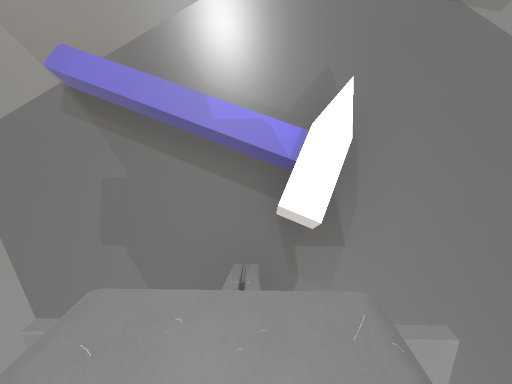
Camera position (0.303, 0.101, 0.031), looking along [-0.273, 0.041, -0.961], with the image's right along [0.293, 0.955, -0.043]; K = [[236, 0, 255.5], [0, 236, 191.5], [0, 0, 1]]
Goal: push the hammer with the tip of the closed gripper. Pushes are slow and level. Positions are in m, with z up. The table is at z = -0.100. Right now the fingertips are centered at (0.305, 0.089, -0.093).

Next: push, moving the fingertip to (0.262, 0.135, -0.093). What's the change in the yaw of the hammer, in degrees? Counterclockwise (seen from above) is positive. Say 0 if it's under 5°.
15
